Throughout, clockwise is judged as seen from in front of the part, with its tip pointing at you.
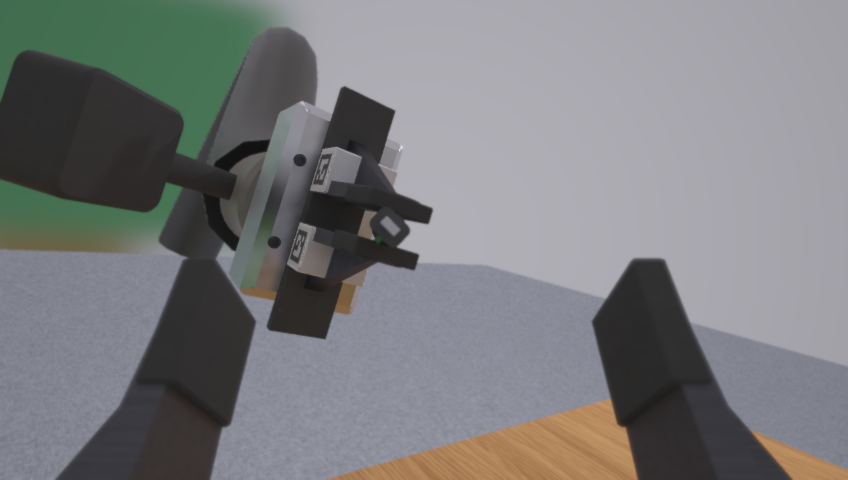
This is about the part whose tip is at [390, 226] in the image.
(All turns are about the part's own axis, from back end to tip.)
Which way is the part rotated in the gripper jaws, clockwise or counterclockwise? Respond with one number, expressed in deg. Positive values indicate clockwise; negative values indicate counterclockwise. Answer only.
28
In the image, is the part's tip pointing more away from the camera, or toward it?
toward
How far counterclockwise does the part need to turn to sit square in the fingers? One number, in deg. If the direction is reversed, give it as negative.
28
